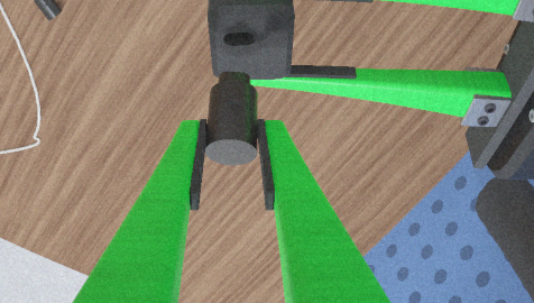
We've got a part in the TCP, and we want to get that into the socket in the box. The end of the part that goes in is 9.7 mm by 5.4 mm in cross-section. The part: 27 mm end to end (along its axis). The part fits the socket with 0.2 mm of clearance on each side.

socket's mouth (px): (239, 39)
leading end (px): (234, 77)
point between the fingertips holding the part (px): (232, 126)
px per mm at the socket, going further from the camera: 2.3
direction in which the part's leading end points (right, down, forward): [0.05, -0.83, 0.55]
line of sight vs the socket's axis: 43°
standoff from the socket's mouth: 17 mm
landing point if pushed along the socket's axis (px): (234, 39)
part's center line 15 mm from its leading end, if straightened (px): (234, 117)
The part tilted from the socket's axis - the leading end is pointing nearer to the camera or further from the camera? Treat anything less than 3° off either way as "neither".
neither
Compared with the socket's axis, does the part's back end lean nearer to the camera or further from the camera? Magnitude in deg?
0°
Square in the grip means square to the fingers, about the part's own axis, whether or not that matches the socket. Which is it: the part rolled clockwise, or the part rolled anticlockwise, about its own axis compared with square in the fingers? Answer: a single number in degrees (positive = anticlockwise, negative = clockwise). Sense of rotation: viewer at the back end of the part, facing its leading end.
-4
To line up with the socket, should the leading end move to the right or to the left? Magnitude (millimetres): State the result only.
2 mm right
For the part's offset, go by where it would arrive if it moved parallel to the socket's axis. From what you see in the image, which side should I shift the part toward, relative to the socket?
The right
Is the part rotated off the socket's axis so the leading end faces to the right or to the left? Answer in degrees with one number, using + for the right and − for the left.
2
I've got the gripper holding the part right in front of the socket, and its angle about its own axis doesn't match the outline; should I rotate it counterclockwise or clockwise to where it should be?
Rotate it 5° counterclockwise.
